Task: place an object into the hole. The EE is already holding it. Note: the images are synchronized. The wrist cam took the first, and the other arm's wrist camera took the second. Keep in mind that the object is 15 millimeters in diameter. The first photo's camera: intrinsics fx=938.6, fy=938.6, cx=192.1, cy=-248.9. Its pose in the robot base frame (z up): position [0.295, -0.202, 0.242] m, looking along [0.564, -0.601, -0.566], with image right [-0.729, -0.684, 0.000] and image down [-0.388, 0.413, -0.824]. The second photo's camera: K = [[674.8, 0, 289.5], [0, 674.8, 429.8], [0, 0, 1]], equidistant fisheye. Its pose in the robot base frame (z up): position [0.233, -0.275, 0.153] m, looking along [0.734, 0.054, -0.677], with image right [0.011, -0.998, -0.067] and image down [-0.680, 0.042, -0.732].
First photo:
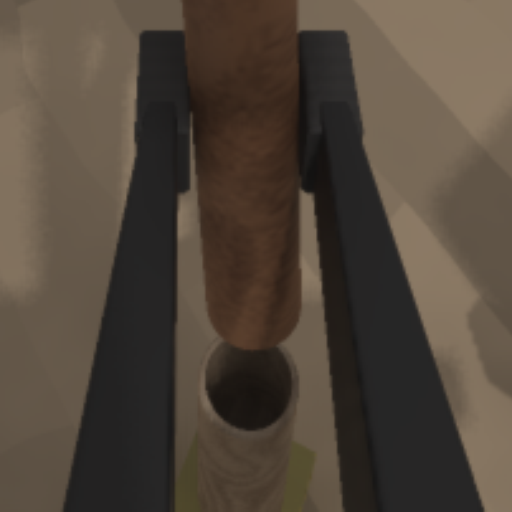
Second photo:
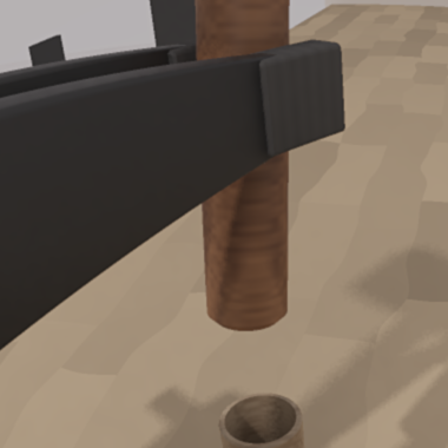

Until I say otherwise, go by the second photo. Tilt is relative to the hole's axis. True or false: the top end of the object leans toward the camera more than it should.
False
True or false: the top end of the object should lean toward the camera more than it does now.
True
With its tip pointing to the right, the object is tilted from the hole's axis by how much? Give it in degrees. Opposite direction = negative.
-5
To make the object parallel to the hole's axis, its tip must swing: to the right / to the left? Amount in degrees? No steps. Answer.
5° right
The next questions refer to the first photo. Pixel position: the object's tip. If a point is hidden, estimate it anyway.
(253, 309)
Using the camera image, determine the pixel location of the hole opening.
(248, 380)
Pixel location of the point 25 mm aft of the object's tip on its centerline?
(248, 200)
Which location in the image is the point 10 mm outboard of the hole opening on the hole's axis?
(250, 353)
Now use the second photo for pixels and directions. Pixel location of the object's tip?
(247, 317)
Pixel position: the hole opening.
(260, 418)
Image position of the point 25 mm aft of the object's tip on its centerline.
(244, 187)
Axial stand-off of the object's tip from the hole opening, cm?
2.53 cm
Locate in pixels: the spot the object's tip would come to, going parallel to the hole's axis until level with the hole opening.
(260, 418)
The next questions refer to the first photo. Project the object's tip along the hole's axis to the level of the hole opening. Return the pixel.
(248, 379)
